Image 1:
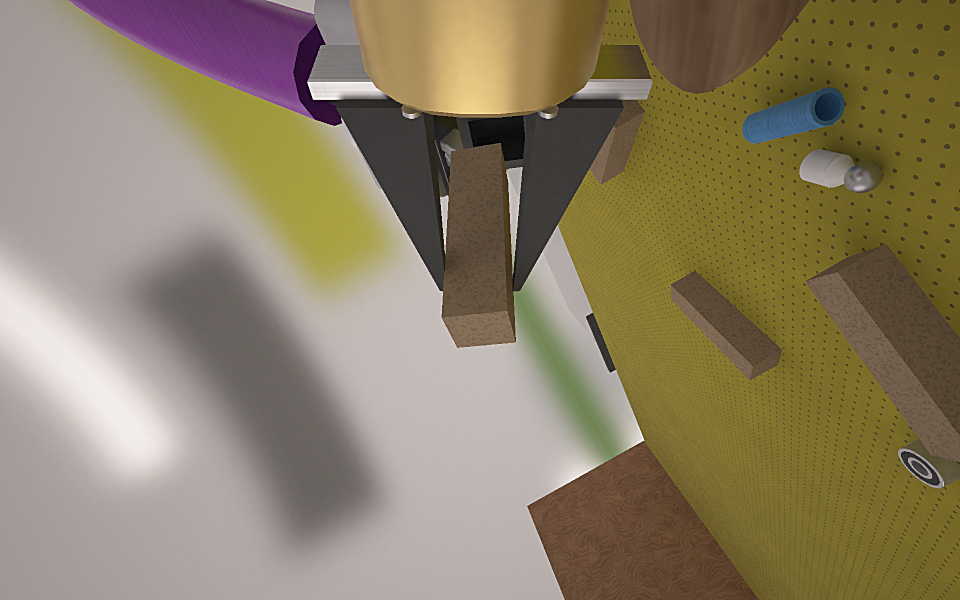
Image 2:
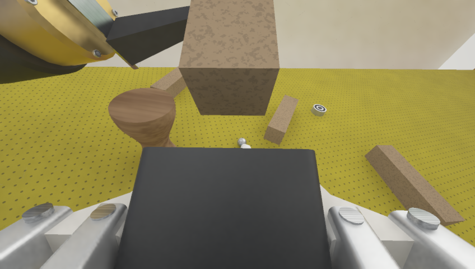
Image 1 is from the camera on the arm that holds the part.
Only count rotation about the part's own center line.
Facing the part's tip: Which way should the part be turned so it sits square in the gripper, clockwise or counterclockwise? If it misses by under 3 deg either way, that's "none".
counterclockwise

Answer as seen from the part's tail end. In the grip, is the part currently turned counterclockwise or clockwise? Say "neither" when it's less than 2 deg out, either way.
counterclockwise

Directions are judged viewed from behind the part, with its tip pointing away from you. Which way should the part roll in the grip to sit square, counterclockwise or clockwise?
clockwise

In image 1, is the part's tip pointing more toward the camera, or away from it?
away

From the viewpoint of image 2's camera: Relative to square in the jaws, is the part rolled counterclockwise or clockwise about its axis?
clockwise
